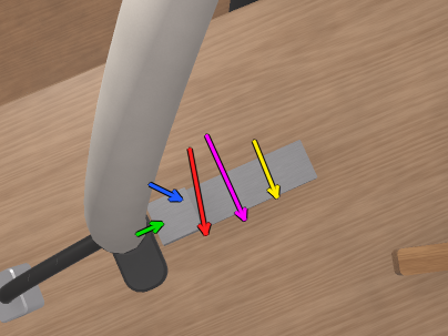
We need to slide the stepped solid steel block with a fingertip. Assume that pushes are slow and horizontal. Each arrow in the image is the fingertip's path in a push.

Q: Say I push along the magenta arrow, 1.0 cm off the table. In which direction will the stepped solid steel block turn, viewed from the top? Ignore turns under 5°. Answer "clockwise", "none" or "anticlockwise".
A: clockwise
